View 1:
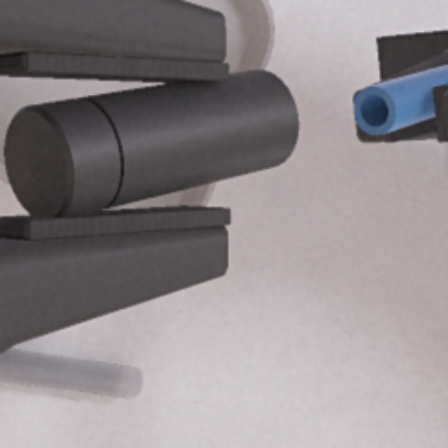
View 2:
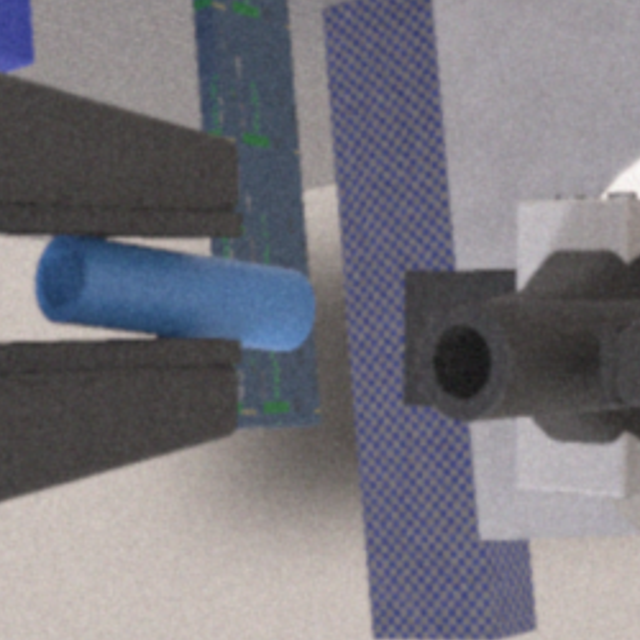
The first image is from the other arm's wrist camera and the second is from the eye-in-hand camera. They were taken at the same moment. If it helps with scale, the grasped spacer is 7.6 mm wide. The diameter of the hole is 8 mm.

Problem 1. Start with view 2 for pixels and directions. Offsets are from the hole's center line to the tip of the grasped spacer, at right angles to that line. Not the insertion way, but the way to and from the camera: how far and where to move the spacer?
3 mm farther from the camera

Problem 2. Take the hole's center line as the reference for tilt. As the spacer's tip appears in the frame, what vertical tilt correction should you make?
Tip tilted up

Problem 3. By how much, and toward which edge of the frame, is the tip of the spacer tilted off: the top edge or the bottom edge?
7° toward the bottom edge

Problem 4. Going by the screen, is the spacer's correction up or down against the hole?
The correction is down on the screen.

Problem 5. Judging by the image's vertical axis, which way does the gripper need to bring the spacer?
Down

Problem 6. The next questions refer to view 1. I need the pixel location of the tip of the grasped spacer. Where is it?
[374, 110]

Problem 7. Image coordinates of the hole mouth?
[264, 118]

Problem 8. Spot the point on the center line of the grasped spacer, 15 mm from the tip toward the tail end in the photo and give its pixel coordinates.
[423, 95]

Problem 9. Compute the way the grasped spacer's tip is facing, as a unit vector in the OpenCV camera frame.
[-0.63, 0.20, -0.75]

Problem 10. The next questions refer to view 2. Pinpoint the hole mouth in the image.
[461, 362]

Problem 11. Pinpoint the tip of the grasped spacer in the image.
[286, 310]

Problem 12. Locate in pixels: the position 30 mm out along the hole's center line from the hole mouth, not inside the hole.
[260, 372]

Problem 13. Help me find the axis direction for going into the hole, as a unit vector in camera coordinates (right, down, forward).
[0.73, -0.02, 0.68]

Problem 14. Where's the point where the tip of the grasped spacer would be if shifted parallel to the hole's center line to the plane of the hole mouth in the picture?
[483, 307]

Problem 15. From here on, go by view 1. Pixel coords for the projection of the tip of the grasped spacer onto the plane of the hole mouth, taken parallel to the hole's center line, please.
[236, 140]
